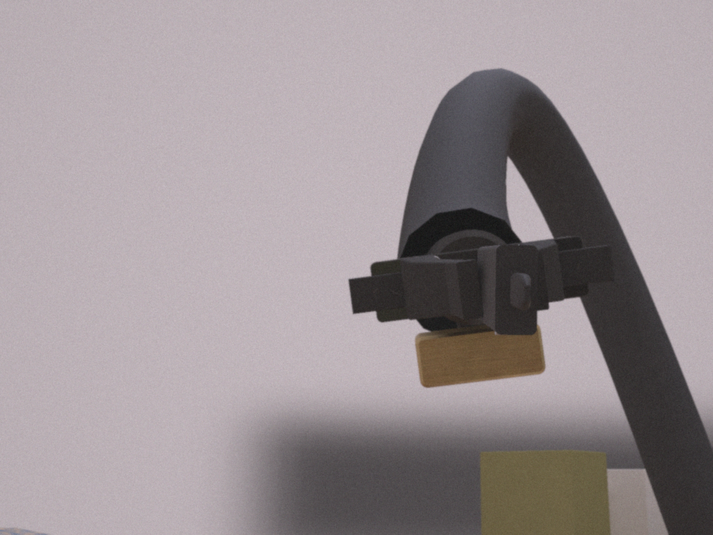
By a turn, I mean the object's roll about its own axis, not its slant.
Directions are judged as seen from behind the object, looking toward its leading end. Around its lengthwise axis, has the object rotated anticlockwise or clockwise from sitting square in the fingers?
anticlockwise
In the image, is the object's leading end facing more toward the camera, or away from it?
toward
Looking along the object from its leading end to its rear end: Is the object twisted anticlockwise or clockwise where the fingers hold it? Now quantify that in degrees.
clockwise, 8 deg
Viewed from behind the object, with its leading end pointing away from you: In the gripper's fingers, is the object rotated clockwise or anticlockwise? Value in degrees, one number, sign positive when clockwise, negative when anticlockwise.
-8
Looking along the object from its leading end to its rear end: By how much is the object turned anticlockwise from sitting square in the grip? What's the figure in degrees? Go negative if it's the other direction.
-8
